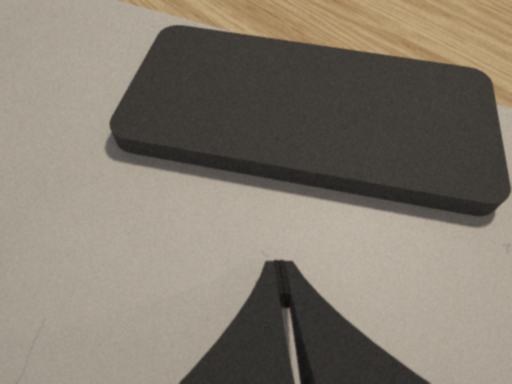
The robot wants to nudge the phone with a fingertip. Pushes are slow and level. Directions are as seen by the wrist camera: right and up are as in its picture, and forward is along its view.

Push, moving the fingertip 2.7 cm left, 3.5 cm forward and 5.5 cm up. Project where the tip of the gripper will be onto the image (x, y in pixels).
[213, 126]

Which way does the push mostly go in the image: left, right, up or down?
up

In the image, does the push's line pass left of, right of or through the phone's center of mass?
Left of it

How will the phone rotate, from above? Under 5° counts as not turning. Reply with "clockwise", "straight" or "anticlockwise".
clockwise
